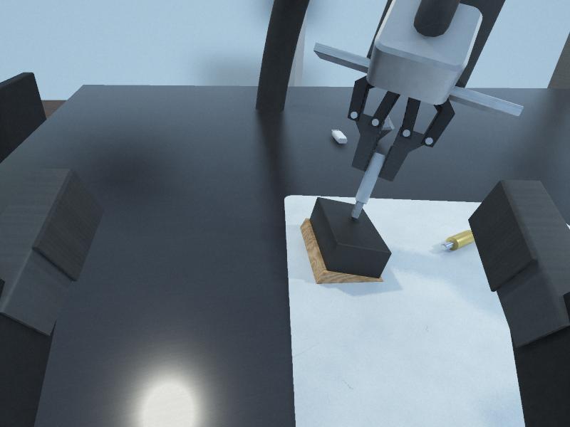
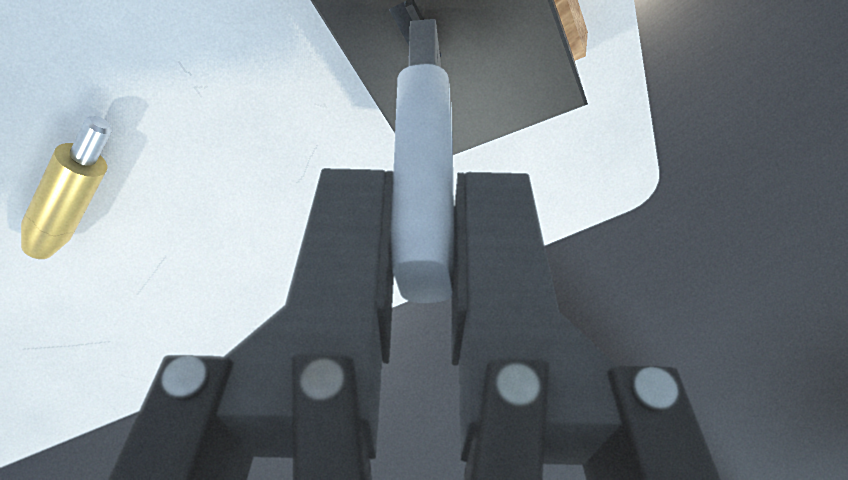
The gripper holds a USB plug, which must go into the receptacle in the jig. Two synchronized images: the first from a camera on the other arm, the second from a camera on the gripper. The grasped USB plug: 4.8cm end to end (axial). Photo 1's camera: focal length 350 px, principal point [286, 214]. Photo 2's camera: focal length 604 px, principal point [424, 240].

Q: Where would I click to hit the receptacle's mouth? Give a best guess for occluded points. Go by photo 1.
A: [355, 219]
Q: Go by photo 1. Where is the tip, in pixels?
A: [354, 216]
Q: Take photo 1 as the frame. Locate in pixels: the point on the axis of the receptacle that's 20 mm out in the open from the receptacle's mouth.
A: [365, 195]
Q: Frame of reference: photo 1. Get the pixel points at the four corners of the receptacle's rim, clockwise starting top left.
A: [350, 215], [356, 216], [361, 224], [355, 223]
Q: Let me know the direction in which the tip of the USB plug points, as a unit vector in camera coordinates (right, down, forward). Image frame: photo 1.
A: [-0.33, 0.92, 0.23]
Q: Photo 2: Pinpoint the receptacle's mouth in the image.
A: [416, 33]
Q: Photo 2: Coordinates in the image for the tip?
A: [426, 46]
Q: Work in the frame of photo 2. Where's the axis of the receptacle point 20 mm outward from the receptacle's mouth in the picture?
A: [412, 93]
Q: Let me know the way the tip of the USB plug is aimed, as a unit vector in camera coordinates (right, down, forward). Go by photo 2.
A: [0.01, -0.86, 0.51]
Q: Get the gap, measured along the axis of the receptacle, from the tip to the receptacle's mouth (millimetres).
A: 1 mm
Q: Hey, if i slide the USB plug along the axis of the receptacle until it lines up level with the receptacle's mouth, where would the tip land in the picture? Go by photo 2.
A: [426, 42]
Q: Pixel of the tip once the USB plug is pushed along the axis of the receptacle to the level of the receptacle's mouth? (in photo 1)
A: [353, 218]
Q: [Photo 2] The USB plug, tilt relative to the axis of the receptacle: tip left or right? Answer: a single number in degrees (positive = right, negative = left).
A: -1
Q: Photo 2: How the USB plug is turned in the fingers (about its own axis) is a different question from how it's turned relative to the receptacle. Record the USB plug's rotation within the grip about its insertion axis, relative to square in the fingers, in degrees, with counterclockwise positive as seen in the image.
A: +7°
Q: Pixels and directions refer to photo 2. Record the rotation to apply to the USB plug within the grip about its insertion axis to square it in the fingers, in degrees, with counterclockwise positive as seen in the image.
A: -7°
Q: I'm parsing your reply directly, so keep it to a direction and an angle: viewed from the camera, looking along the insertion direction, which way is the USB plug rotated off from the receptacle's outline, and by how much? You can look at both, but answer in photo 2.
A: clockwise 20°
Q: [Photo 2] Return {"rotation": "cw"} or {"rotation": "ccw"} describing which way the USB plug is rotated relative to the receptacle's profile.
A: {"rotation": "cw"}
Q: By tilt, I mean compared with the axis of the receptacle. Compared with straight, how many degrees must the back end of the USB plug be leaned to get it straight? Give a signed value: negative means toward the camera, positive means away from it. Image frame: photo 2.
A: -14°
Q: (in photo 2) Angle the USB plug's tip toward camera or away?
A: away
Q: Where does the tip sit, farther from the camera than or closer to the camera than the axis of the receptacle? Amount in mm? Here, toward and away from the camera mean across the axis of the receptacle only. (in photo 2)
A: farther, 2 mm
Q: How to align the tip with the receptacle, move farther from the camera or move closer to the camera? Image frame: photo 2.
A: closer
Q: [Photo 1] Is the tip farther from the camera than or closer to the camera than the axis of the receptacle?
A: farther
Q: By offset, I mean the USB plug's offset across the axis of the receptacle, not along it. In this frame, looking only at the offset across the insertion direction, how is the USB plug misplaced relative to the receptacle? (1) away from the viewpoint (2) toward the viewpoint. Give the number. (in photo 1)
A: 1
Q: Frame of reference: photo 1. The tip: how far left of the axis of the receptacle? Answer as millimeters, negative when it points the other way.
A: 2
